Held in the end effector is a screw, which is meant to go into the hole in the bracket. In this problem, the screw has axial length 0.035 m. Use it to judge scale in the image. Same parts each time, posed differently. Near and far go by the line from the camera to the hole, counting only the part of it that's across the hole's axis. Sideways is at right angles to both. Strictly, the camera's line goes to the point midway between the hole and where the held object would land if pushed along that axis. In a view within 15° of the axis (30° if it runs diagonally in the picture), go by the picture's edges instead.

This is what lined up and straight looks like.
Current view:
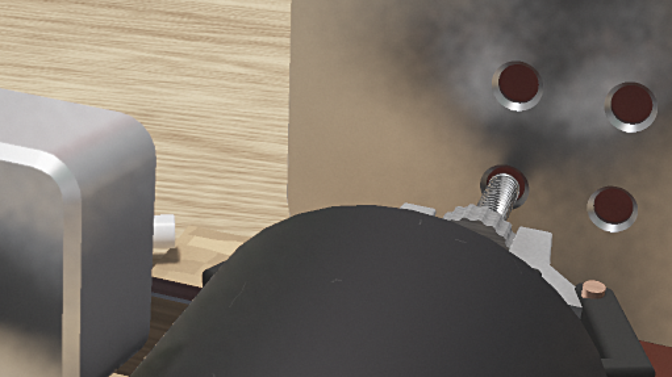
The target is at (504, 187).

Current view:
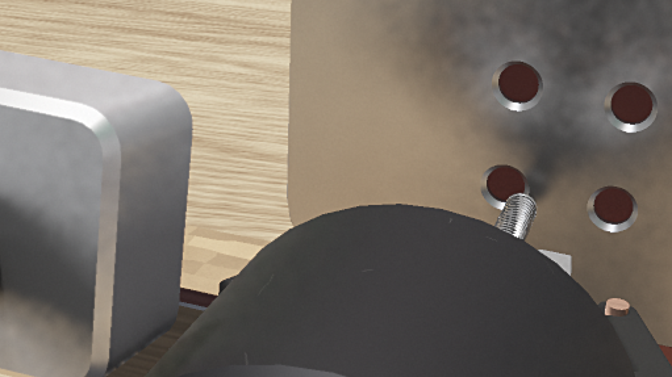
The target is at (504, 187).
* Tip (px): (521, 207)
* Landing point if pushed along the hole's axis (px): (526, 197)
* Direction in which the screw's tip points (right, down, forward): [0.26, -0.52, 0.81]

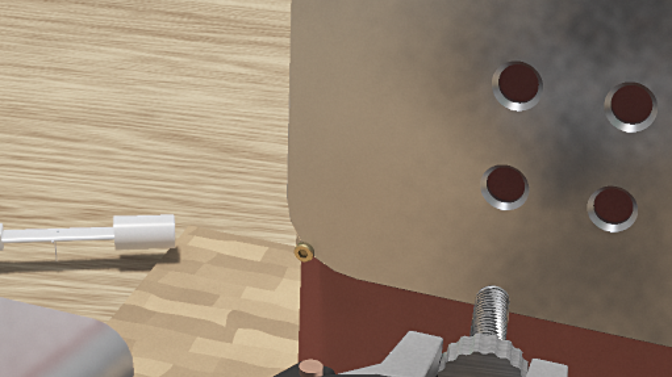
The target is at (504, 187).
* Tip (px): (492, 299)
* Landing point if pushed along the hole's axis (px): (520, 236)
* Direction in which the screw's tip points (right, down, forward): [0.09, -0.53, 0.84]

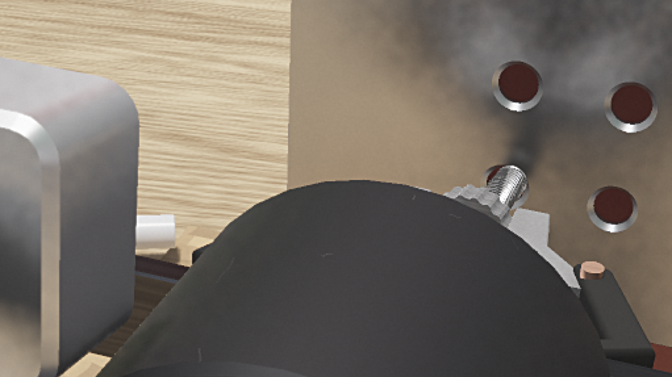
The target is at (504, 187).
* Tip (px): (511, 180)
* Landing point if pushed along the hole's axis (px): (514, 174)
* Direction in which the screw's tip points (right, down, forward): [0.33, -0.43, 0.84]

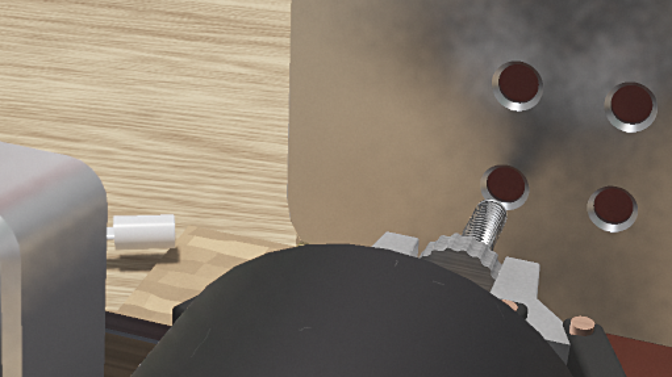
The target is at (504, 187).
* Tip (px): (491, 213)
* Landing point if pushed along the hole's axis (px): (504, 188)
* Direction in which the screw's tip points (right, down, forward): [0.25, -0.51, 0.82]

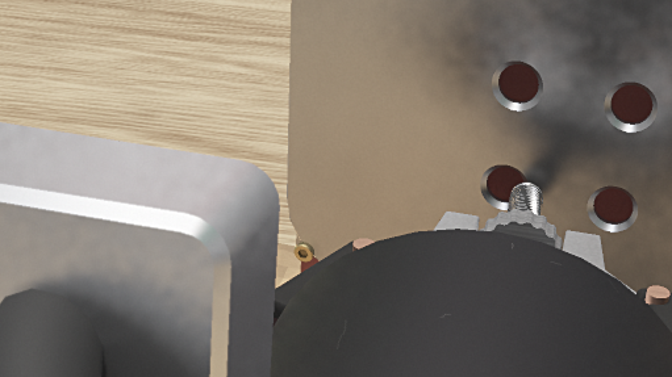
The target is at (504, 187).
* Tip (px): (526, 197)
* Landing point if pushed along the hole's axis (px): (529, 191)
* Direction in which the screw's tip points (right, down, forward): [0.11, -0.47, 0.87]

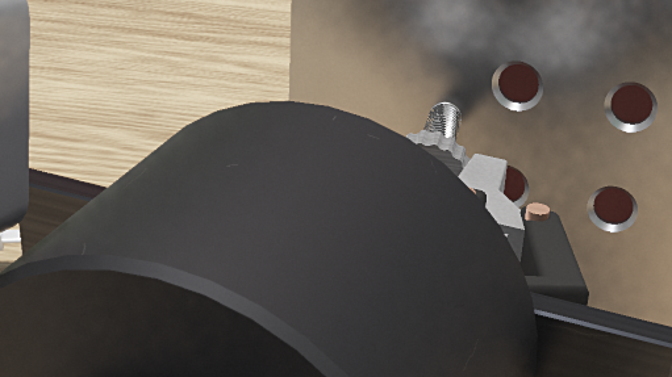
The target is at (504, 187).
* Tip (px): (445, 116)
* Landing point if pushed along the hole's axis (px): (446, 115)
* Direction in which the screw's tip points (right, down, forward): [0.12, -0.54, 0.84]

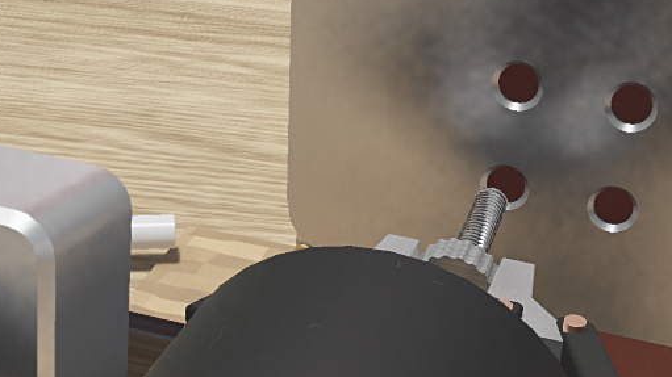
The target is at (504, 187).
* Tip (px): (492, 200)
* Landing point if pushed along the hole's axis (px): (495, 193)
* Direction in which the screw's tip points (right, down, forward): [0.28, -0.63, 0.73]
